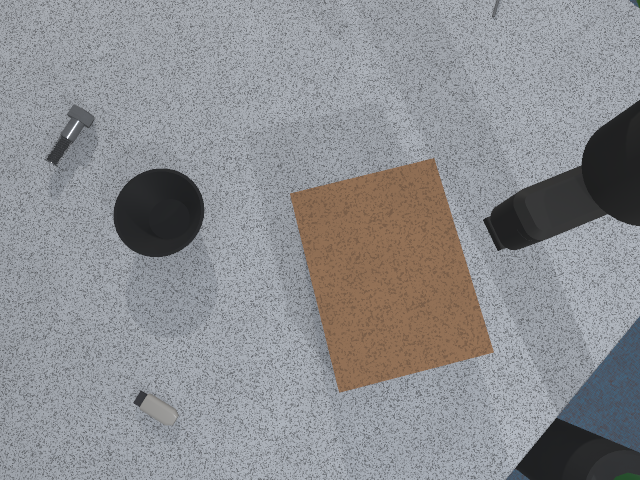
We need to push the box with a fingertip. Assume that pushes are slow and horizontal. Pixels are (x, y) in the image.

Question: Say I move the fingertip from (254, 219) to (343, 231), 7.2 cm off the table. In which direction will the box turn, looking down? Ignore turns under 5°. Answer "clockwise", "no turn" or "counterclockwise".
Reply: clockwise

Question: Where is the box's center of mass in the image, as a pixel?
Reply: (383, 274)
